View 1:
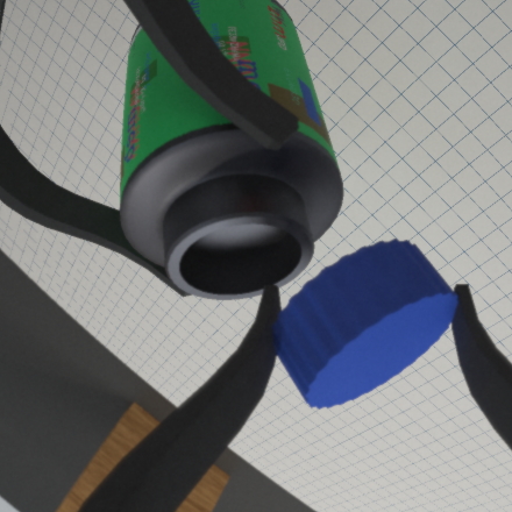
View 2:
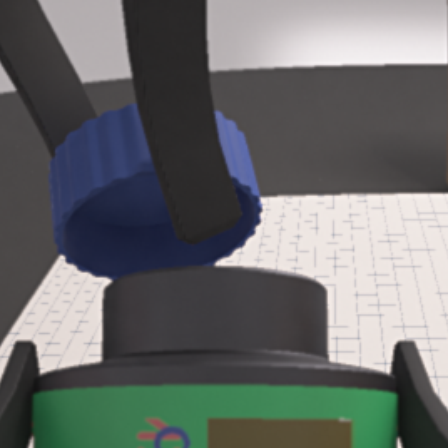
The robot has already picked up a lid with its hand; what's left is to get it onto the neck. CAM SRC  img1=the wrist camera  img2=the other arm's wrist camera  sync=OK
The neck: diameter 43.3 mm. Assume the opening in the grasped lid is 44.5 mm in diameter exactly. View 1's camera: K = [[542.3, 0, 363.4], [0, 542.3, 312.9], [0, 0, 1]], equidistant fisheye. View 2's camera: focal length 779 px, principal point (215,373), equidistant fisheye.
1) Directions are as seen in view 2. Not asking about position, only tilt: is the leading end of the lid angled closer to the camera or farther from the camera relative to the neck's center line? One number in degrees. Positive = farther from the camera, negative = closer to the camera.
-16
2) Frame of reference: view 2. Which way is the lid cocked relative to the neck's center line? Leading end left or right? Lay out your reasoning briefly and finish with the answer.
Leading end at (159,230)
10 mm back along its center line: (153,195)
If it were straight, that would be at (160,189)
The difference has a component of 7.1 px left
At about 4.3 px/mm, that's 7.1 / 4.3 = 1.7 mm
Its rear end leans asin(1.7 / 10) = 10° that way, so its leading end points right
So: right
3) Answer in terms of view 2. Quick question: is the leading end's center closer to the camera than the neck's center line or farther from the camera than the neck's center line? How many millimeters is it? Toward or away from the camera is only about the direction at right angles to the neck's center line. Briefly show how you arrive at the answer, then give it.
View 2: leading end at (159,230), neck at (215,289)
View 1: leading end at (348,302), neck at (240,262)
Let g be the gap along the axis, d the offset away from view 2's camera, and s the offset to the right in view 2
s ≈ -11.7 mm
In view 2 it looks 13.5 mm out along the axis: 0.98 g - 0.2 d - 0.01 s = 13.5
In view 1 it looks 27.0 mm across the axis (right is positive): 0.91 d - 0.41 s = 27.0
Solving: g = 18.6 mm, d = 24.4 mm
So: farther, 24.4 mm
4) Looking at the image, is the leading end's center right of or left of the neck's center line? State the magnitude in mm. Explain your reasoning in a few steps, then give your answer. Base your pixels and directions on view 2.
Leading end at (159,230), neck at (215,289)
Gap along the axis ≈ 18.5 mm
Pushed straight on, it lands at (158,310)
Its miss has a component of 56.3 px left
Scale that way ≈ 4.8 px/mm
Offset = 56.3 / 4.8 = 11.7 mm
So: left, 11.7 mm
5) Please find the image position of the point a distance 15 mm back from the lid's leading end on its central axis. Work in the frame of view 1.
(378,344)
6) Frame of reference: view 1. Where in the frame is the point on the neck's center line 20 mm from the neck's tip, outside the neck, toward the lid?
(251,325)
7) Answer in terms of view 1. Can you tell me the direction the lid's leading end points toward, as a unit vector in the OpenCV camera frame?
[-0.54, -0.76, 0.37]
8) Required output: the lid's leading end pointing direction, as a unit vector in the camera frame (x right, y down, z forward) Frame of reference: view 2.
[0.18, 0.92, -0.35]
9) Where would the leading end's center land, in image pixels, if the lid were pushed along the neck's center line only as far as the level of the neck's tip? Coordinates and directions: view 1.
(333,246)
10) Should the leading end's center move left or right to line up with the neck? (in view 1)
left
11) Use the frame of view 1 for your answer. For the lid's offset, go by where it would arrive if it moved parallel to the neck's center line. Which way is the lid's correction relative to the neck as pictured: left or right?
Left
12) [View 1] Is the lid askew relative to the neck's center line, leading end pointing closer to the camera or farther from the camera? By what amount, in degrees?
0°
